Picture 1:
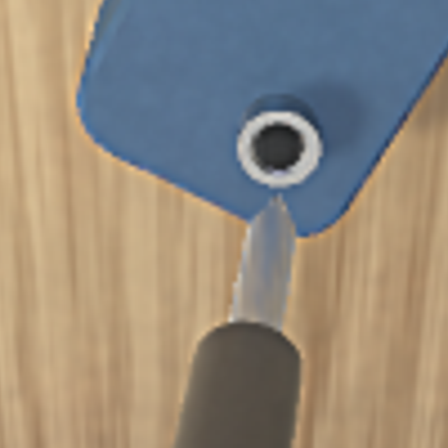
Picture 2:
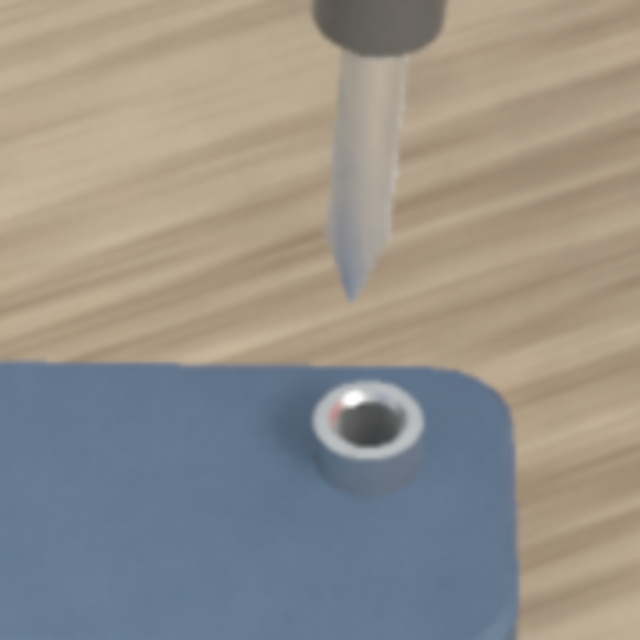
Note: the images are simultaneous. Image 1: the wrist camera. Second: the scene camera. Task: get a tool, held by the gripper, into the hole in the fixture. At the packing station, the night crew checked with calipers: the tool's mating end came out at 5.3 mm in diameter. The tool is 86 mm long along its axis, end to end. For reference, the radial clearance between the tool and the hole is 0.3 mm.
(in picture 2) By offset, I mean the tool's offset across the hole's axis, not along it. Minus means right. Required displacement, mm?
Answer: -1.5 mm

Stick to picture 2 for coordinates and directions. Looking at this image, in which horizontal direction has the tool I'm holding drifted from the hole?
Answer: To the left.

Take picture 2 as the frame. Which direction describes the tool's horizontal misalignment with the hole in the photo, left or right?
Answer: Left

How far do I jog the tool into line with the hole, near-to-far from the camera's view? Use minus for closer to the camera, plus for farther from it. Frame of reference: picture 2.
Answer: +0.8 mm

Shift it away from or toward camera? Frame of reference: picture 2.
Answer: Away

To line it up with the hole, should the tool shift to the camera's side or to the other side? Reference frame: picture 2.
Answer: the other side

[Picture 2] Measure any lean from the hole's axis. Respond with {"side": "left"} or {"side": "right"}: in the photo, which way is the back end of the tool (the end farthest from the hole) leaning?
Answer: {"side": "right"}

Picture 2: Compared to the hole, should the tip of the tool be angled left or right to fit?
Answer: Right.

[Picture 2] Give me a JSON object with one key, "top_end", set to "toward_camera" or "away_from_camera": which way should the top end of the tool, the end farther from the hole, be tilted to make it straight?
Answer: {"top_end": "away_from_camera"}
